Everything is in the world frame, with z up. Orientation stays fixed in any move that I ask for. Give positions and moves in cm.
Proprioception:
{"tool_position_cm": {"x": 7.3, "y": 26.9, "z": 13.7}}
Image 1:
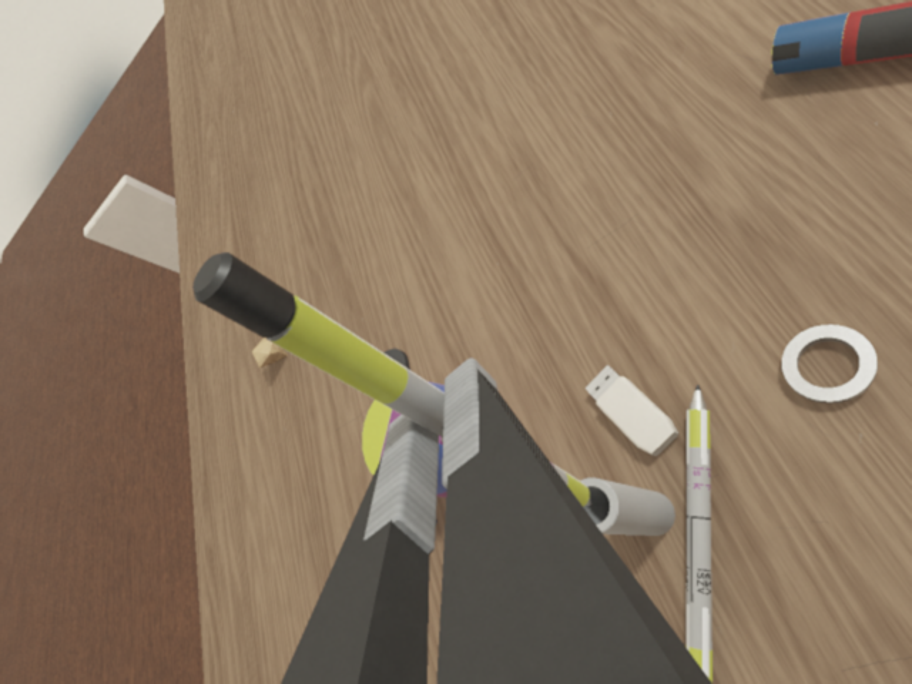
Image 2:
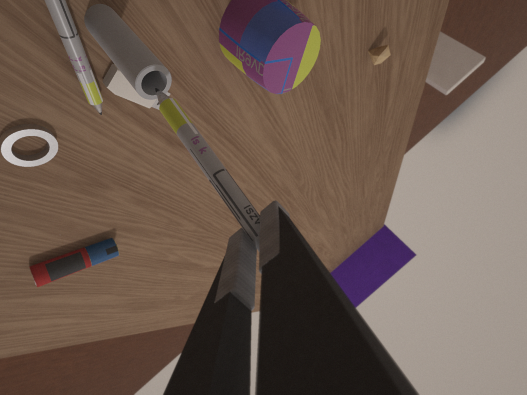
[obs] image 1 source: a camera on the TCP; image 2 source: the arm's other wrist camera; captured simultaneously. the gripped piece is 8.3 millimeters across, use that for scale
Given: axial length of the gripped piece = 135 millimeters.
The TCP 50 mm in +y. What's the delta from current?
{"x": 0.0, "y": 5.0, "z": 0.0}
